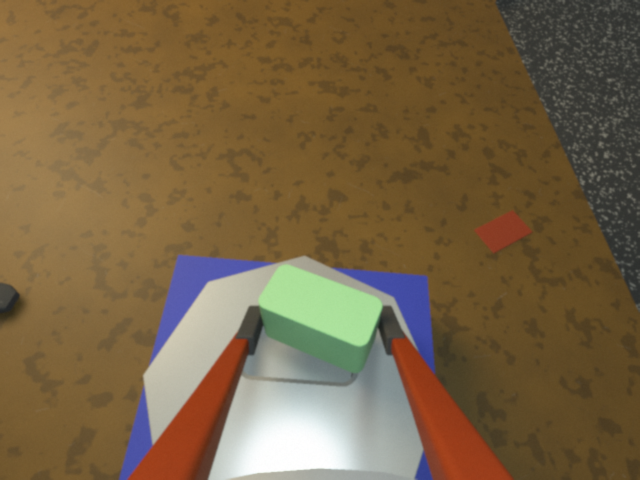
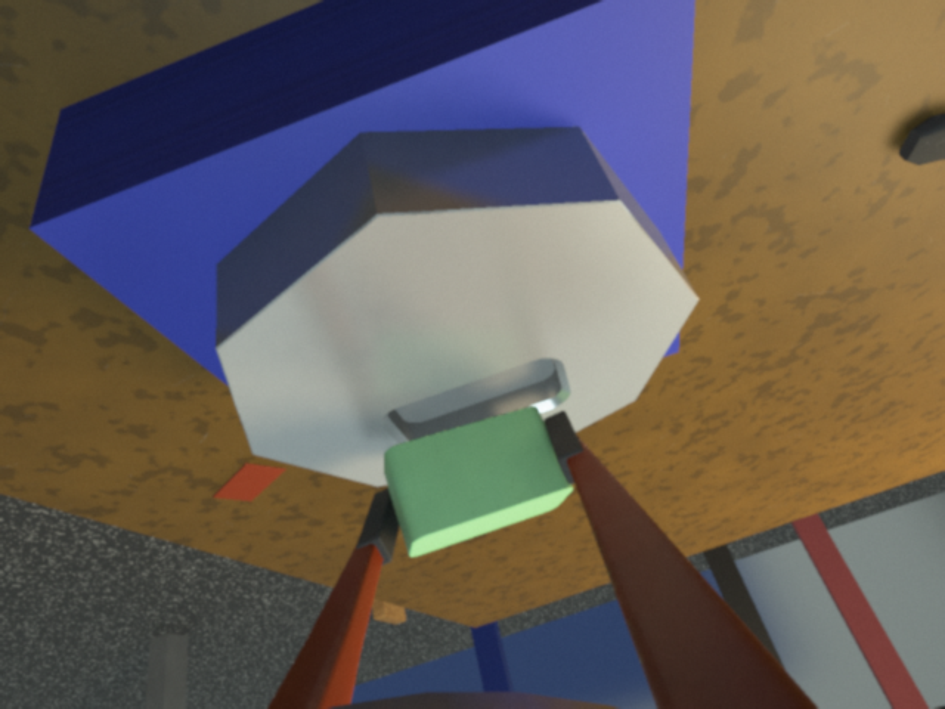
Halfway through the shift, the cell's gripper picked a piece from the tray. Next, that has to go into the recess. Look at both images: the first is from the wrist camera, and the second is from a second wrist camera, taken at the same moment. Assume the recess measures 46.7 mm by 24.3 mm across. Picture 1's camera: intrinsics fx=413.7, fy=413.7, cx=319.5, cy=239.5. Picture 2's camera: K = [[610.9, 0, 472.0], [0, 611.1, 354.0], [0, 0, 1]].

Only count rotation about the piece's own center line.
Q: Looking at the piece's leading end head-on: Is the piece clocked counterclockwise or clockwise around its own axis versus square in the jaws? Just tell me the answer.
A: counterclockwise
